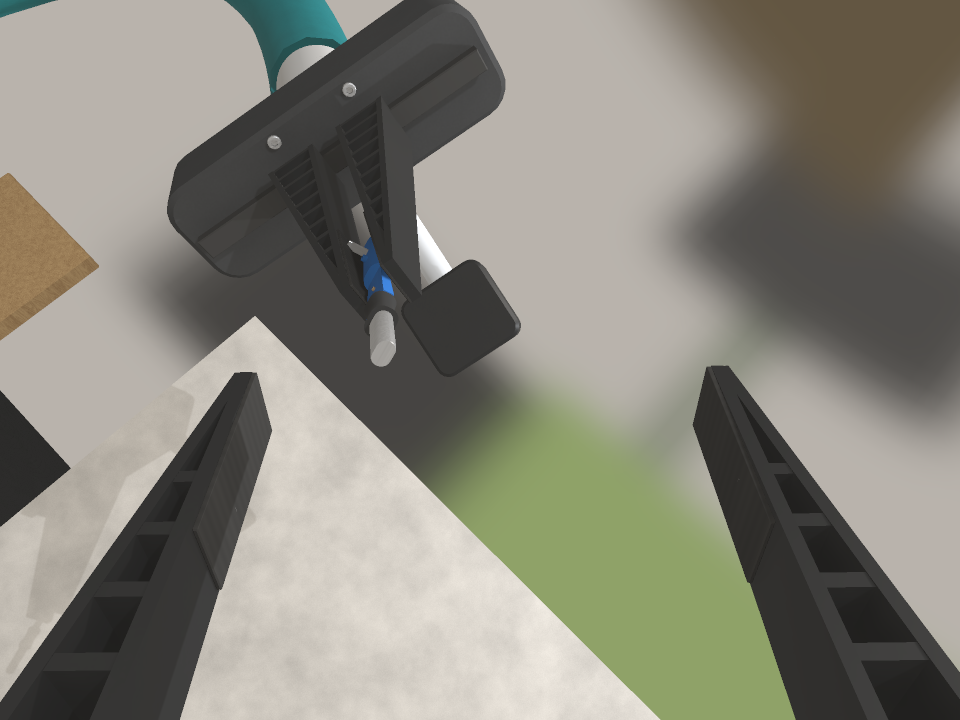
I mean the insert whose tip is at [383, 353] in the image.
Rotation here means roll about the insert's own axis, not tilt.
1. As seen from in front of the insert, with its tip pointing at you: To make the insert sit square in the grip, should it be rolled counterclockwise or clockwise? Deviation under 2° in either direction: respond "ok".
Clockwise
